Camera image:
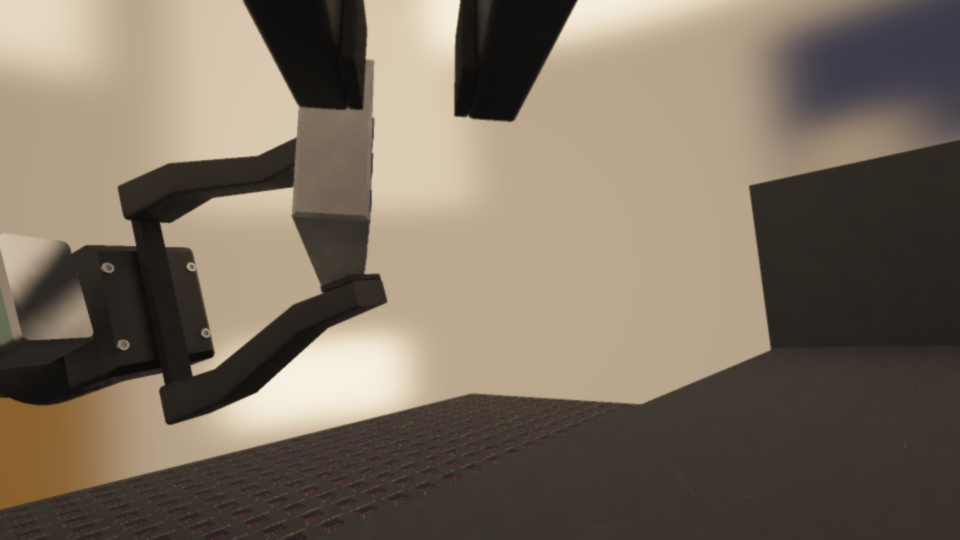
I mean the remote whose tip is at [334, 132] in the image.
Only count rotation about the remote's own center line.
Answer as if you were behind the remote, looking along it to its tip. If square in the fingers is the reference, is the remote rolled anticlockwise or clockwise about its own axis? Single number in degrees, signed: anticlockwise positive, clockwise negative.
16
